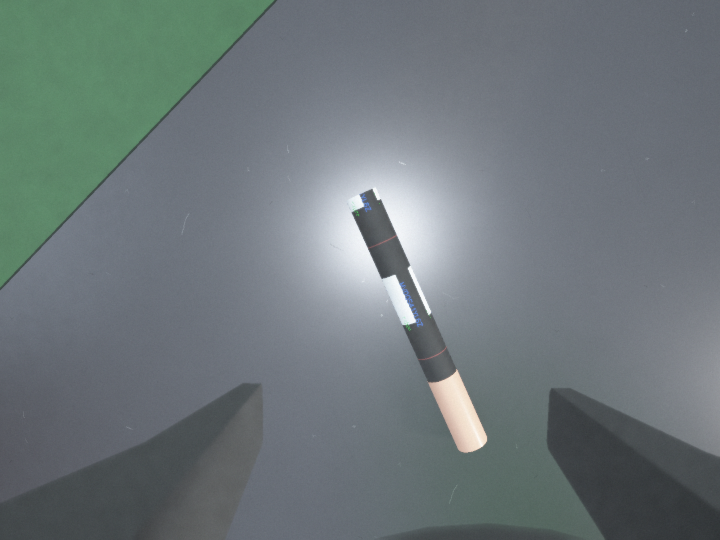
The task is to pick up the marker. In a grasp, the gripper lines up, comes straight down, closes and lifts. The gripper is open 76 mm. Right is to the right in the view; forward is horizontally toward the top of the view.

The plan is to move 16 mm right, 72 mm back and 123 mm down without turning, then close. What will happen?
A finger catches its edge, and pushes it aside.

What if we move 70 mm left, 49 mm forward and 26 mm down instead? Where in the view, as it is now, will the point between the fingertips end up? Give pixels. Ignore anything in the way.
(175, 228)

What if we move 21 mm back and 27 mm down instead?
(398, 442)
